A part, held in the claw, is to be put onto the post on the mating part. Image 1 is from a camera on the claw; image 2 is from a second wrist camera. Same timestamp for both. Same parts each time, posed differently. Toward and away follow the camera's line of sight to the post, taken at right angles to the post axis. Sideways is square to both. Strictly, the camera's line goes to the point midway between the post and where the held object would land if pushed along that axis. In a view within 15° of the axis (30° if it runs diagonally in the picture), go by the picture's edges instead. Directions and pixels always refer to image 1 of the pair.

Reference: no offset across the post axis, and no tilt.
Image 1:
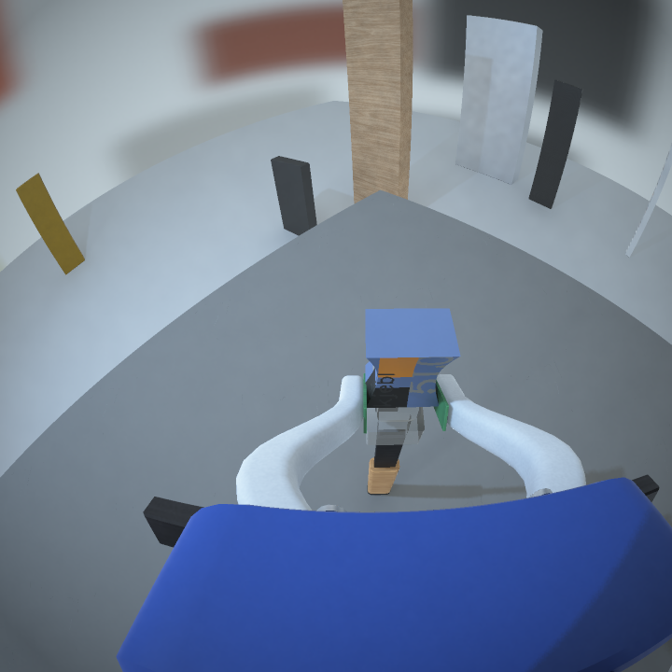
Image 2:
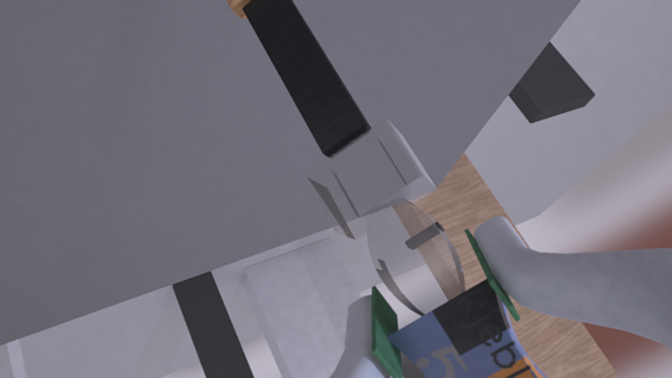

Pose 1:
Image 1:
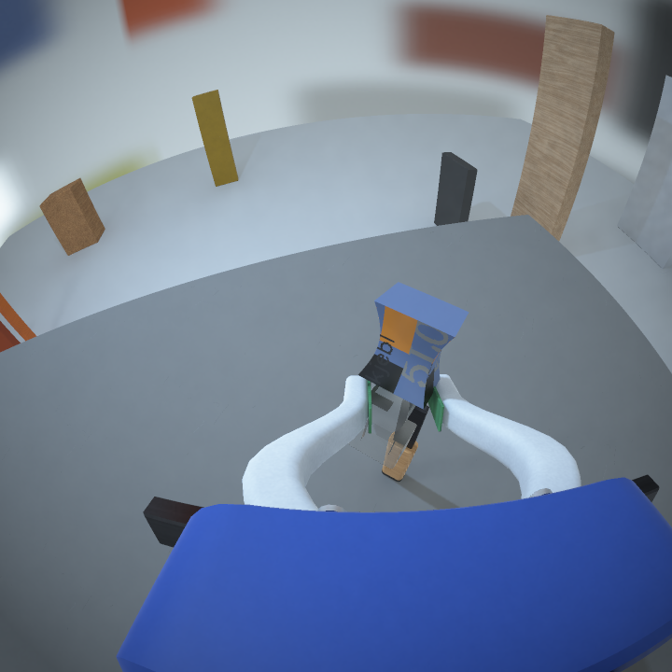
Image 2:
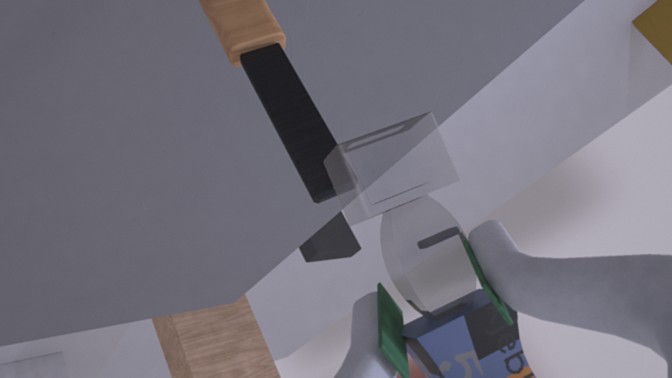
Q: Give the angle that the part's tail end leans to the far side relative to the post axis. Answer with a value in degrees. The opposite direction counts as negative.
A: 17.0
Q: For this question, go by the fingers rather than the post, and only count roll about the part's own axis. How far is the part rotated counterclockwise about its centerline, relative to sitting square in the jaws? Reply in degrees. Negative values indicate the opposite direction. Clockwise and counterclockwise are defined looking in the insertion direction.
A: -30.1
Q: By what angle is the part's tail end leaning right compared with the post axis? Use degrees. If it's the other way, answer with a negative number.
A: 6.1
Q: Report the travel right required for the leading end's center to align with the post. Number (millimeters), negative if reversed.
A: 12.8
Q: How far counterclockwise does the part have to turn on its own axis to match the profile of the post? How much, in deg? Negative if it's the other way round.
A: 0.3
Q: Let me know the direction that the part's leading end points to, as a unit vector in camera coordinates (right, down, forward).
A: [-0.13, 0.80, 0.59]

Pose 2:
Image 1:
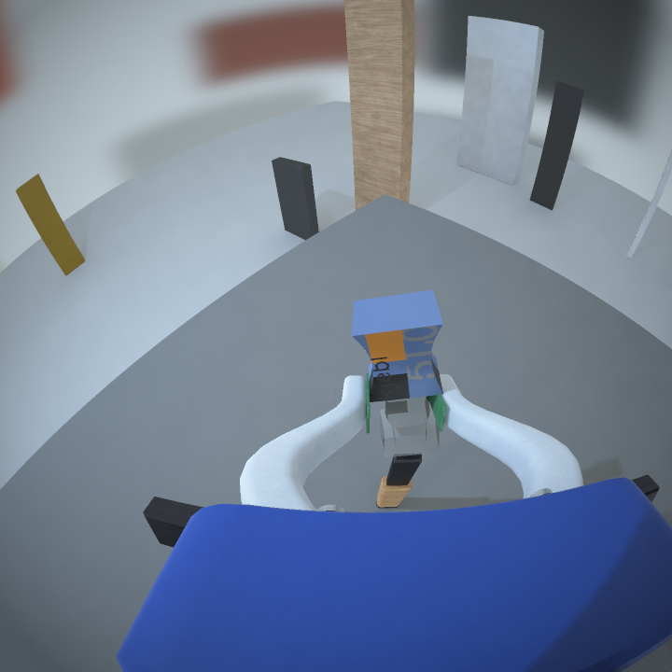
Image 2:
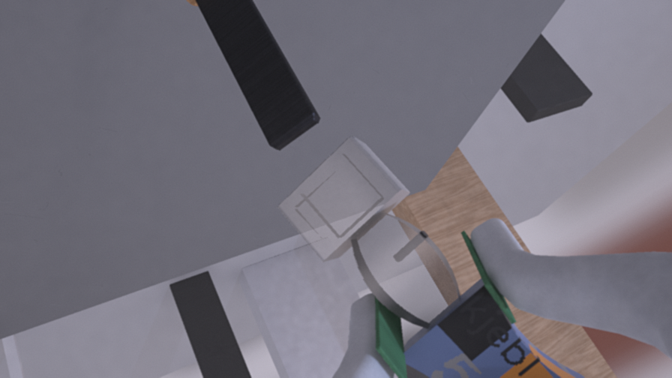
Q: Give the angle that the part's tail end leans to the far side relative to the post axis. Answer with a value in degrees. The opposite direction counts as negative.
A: 6.7
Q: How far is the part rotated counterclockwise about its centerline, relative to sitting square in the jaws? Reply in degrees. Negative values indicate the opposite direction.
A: -1.0
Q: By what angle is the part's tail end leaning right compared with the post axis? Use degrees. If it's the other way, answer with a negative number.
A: -13.5
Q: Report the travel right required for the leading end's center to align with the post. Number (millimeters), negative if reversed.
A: 1.6
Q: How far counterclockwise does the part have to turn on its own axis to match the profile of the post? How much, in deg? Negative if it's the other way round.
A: 0.0
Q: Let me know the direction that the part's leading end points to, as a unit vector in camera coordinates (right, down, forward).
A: [0.22, 0.76, 0.61]

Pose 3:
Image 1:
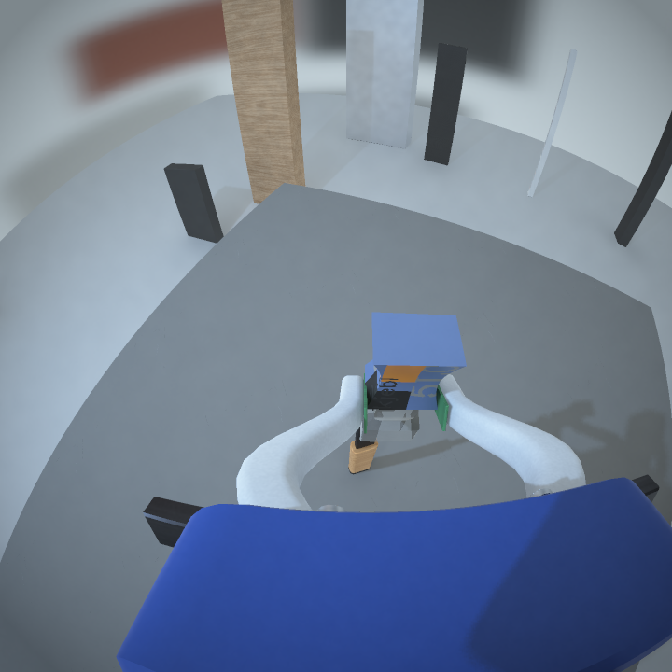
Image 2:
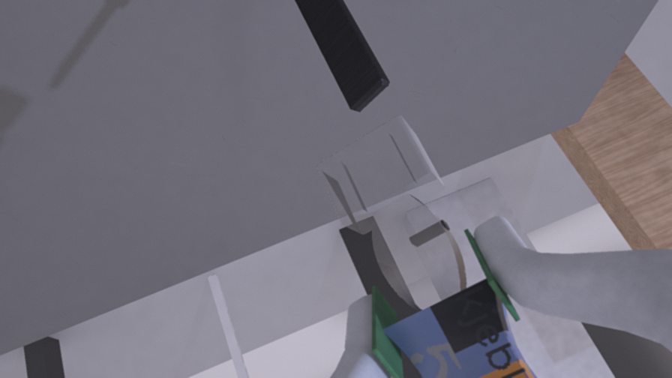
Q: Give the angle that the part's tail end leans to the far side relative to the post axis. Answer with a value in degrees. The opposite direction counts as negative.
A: 0.6
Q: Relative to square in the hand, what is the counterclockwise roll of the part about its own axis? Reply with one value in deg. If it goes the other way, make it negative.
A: -0.1
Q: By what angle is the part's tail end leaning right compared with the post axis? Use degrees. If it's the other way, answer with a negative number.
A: 0.4
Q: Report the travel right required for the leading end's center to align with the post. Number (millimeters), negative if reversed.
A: -8.3
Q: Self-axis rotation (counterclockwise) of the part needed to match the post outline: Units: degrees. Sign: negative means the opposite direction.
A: 18.7
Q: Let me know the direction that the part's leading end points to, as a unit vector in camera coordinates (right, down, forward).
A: [0.00, 0.59, 0.81]
